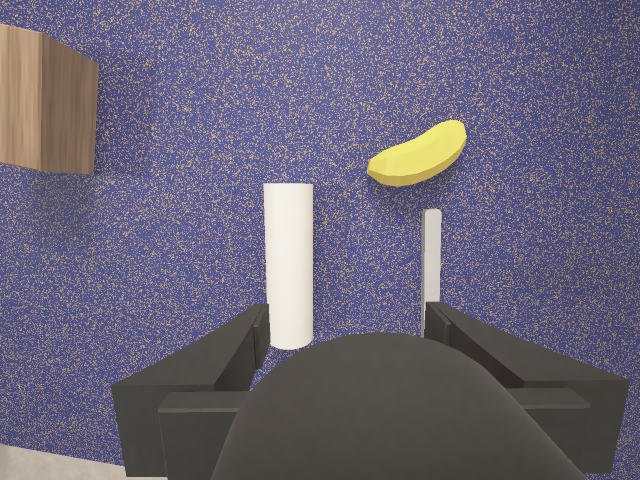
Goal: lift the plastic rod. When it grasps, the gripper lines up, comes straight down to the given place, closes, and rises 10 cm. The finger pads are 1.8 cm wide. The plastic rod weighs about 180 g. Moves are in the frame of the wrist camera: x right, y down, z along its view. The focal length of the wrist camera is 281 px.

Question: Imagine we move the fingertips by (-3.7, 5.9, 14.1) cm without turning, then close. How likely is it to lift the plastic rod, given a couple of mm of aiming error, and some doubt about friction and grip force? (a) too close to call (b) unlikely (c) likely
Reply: a

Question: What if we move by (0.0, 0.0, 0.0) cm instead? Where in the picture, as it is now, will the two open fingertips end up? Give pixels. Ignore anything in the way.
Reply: (269, 322) and (424, 320)

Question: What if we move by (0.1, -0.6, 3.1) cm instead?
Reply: (282, 294) and (405, 292)
